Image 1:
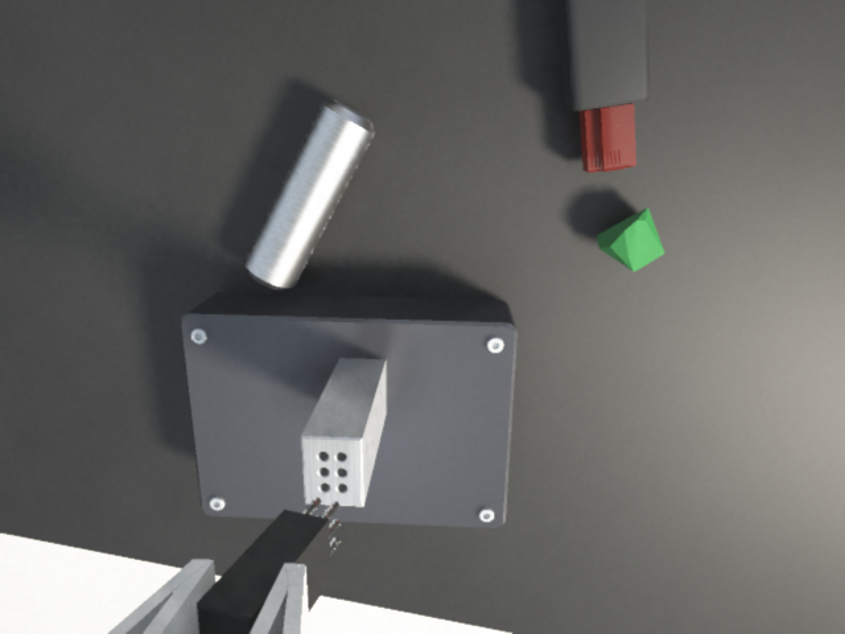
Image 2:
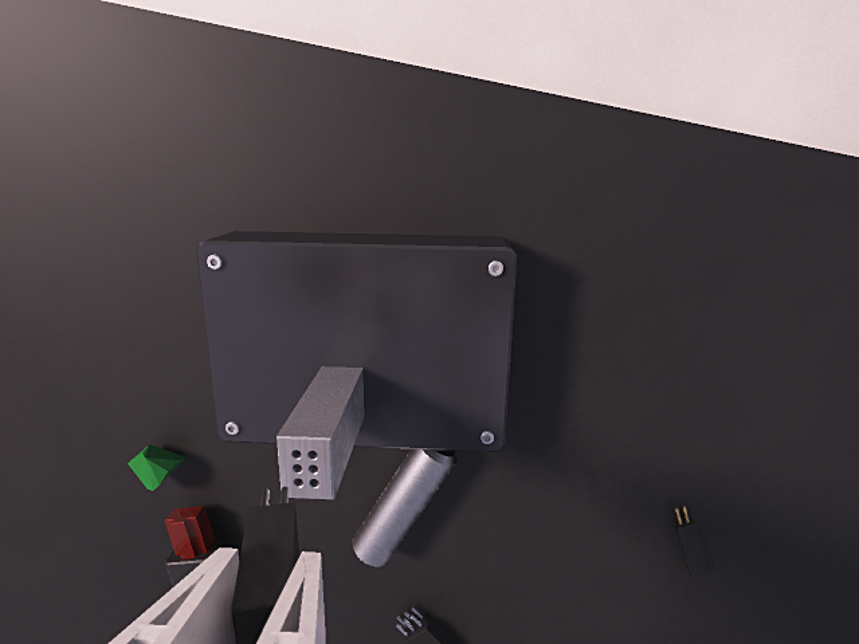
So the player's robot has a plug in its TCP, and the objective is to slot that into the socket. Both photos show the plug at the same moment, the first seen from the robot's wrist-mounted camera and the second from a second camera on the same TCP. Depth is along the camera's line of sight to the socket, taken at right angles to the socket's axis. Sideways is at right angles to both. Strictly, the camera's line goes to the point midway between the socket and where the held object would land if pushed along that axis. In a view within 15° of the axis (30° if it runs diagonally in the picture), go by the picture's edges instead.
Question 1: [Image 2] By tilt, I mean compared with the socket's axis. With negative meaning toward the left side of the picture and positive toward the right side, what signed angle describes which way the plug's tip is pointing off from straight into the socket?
-14°
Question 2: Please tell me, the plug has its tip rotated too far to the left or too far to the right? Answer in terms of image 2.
Too far to the left.
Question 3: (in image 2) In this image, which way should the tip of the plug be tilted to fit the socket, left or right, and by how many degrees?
Right, 14 degrees
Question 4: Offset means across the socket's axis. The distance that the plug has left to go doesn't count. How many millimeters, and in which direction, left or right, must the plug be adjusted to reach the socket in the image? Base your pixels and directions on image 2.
1.9 mm, right
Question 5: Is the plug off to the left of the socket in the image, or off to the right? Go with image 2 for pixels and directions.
It's off to the left.
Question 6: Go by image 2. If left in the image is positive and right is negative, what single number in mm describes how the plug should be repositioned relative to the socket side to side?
-1.9 mm
